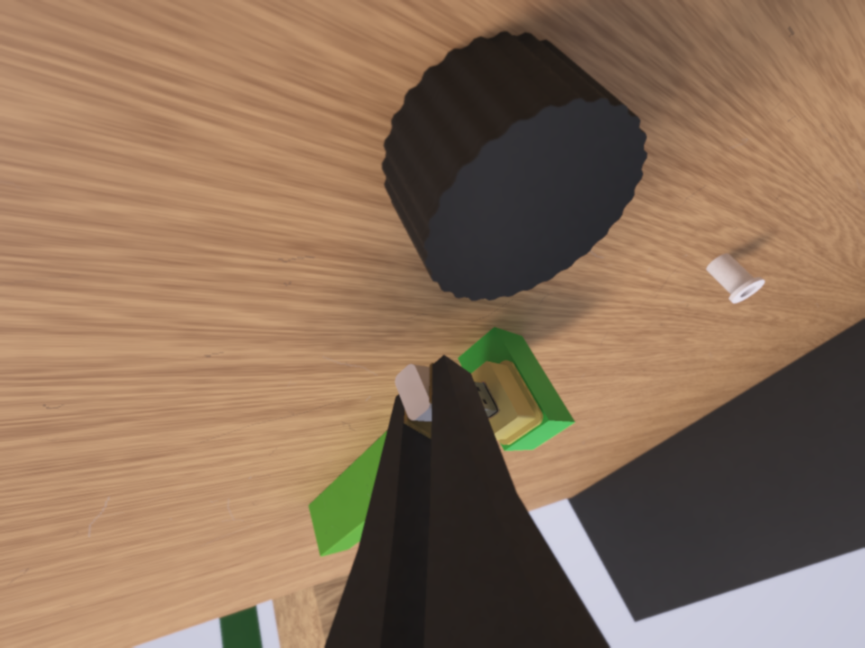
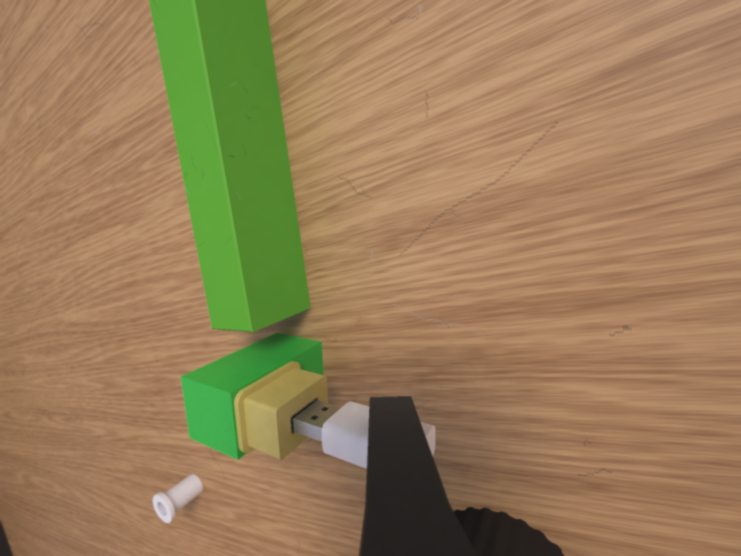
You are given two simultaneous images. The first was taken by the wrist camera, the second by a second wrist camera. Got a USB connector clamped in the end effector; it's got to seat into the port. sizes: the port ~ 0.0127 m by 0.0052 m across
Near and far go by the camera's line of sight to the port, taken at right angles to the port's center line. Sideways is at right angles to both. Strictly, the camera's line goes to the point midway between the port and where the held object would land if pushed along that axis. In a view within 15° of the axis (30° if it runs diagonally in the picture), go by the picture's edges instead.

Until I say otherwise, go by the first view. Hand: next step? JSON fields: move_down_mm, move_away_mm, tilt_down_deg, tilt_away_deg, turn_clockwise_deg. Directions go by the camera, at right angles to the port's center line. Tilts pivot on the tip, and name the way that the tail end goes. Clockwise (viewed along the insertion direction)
{"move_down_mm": 0.0, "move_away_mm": 0.0, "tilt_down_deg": 0, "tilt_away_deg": 0, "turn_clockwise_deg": 0}
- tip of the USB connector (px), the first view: [485, 399]
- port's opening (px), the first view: [486, 399]
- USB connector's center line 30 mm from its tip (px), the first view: [432, 393]
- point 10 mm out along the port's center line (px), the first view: [470, 397]
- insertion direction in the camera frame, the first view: [0.65, 0.19, 0.74]
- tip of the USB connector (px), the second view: [305, 415]
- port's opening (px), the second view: [305, 415]
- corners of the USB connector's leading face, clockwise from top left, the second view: [292, 418], [316, 399], [317, 412], [293, 431]
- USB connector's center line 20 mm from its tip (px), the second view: [360, 433]
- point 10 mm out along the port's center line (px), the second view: [331, 423]
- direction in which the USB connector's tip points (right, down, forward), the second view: [-0.87, -0.08, 0.49]
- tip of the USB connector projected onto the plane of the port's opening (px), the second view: [305, 415]
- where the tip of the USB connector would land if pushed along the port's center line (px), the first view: [486, 399]
